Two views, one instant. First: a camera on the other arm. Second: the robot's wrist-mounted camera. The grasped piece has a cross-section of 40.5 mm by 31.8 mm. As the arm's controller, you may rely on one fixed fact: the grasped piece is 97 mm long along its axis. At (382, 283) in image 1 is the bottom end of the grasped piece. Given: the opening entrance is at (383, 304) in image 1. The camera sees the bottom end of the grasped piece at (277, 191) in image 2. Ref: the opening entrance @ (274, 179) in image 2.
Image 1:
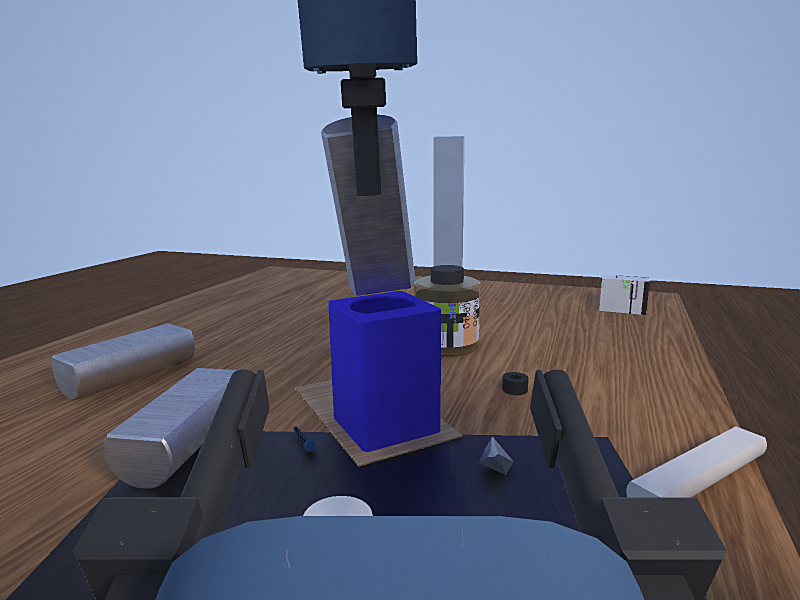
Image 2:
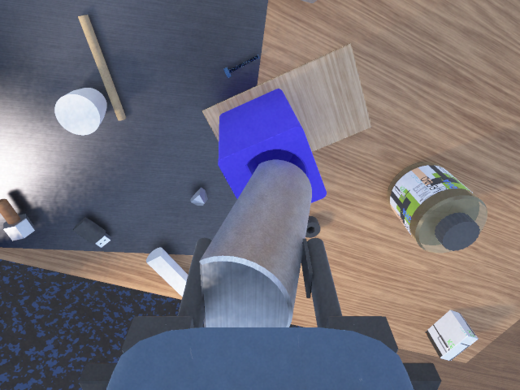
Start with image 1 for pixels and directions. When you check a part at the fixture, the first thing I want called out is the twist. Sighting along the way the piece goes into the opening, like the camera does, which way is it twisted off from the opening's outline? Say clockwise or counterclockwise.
clockwise
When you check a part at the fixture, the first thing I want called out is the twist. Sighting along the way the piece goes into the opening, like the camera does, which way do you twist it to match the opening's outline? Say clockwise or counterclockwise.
counterclockwise
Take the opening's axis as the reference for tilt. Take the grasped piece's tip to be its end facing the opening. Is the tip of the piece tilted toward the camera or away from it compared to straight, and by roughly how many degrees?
Away from the camera, 17°
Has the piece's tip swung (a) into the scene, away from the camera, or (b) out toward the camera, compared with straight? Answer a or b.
a
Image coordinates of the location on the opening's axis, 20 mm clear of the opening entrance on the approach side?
(382, 273)
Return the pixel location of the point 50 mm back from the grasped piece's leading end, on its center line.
(371, 208)
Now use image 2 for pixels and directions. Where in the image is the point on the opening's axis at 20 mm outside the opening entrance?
(279, 197)
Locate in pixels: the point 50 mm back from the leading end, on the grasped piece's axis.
(261, 235)
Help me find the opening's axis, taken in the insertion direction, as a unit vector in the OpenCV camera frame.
[-0.09, -0.53, 0.84]
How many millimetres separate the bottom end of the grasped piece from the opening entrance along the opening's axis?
13.8 mm
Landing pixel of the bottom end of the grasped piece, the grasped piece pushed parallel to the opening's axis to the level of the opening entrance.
(274, 179)
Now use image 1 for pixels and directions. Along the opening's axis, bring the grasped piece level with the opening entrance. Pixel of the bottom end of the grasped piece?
(383, 304)
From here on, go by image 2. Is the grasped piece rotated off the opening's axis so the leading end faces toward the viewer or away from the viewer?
away
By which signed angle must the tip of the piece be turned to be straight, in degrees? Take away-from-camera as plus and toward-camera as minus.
-11°
